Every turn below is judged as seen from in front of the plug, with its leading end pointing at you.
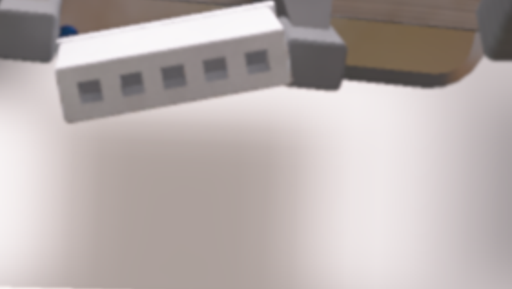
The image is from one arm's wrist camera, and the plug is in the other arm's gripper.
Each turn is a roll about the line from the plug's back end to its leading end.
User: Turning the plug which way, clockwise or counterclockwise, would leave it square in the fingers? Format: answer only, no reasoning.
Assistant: clockwise
